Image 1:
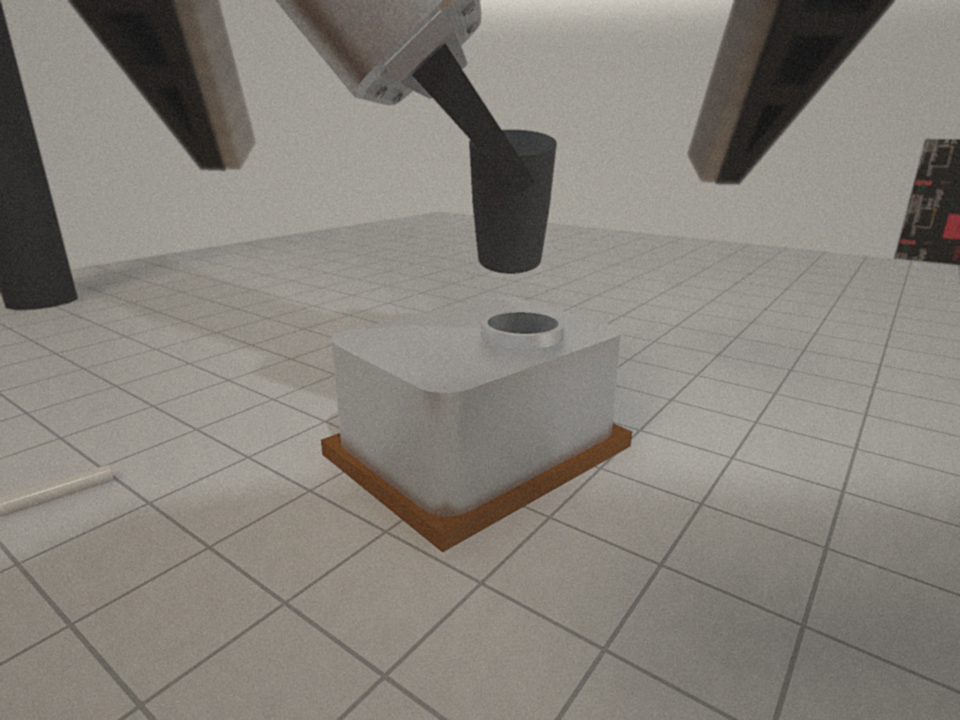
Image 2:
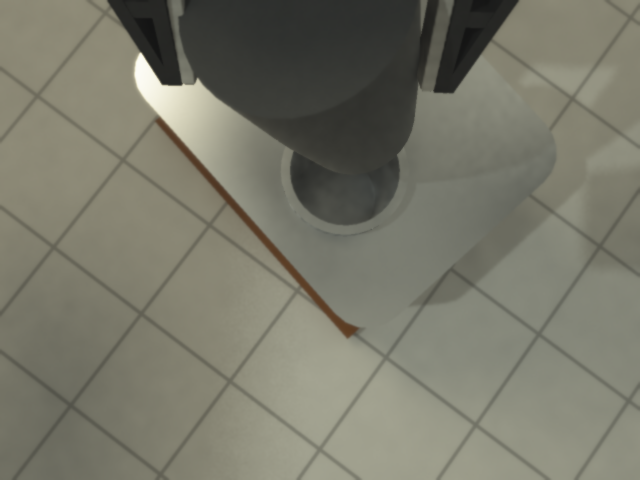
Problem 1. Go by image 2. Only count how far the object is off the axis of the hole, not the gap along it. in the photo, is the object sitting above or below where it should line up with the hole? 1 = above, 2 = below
1
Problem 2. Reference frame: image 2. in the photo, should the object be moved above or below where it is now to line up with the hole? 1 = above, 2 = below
2
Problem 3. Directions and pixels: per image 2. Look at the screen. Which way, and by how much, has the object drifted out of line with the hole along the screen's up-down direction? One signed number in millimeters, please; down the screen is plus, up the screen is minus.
-6 mm
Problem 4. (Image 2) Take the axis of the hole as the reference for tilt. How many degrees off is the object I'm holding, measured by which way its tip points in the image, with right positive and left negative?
16°
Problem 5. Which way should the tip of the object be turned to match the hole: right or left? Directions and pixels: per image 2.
Left
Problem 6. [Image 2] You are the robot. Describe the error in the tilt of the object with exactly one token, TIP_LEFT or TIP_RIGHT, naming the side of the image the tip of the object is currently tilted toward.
TIP_RIGHT
